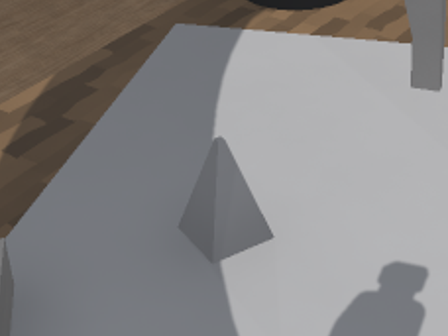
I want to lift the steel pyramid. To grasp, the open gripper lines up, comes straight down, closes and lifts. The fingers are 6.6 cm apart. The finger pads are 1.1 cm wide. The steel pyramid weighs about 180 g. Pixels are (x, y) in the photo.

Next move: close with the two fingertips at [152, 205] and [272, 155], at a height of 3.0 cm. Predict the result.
It's held firmly, and lifts cleanly.
